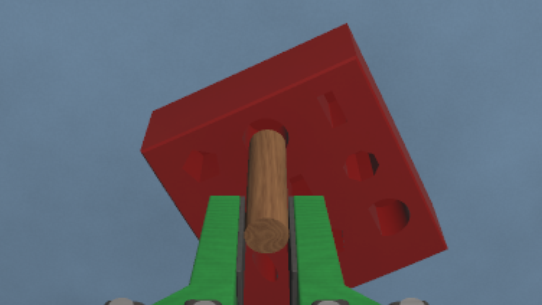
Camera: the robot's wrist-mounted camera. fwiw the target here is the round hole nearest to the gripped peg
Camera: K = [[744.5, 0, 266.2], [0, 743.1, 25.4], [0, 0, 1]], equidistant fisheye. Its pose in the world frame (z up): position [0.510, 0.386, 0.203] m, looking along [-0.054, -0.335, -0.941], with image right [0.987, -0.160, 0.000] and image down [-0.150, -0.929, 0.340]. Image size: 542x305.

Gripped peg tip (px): (267, 145)
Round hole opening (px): (265, 138)
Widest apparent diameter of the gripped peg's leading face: 36 px
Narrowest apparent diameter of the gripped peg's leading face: 31 px
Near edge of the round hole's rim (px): (265, 118)
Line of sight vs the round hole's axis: 29 degrees
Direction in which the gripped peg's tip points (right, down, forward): [0.01, -0.34, 0.94]
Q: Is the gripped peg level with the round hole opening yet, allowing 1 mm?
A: Yes
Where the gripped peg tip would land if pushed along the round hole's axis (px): (267, 145)
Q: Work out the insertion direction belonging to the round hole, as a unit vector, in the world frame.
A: [0.00, 0.00, -1.00]
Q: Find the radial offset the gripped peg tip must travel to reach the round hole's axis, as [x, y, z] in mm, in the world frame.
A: [0.0, 2.1, 0.0]
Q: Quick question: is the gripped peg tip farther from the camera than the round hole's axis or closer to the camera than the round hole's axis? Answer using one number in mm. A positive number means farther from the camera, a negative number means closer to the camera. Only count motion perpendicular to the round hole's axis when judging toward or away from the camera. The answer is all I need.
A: 2.1
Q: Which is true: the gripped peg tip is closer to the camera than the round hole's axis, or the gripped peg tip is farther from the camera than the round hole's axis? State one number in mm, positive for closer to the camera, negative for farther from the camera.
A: -2.1
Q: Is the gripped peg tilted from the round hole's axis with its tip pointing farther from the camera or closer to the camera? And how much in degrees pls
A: 0 degrees
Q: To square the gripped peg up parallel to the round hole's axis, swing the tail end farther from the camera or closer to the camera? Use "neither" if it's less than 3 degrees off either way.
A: neither
